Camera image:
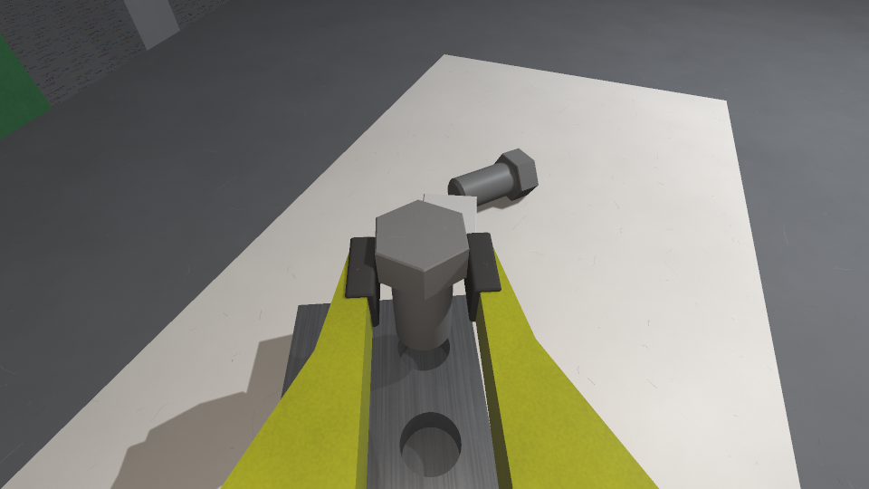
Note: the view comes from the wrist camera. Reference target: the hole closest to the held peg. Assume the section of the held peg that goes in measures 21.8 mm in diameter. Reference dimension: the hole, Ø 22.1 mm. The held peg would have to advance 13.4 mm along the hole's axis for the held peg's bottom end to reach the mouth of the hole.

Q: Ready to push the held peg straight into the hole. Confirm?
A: Yes. It's lined up and straight, so slide it straight in.
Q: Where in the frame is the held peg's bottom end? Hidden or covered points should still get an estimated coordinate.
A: (423, 328)
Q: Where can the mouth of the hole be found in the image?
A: (423, 346)
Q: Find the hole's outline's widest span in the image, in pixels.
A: 52 px
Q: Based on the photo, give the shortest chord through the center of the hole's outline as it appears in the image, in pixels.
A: 46 px
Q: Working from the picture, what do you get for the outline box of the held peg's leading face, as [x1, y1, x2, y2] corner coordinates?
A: [401, 310, 445, 348]
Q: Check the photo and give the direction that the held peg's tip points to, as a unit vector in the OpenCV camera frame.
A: [0.00, 0.71, 0.71]
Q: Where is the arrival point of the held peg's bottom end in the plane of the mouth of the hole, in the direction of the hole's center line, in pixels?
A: (423, 346)
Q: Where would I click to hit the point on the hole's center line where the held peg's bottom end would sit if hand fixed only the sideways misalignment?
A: (423, 328)
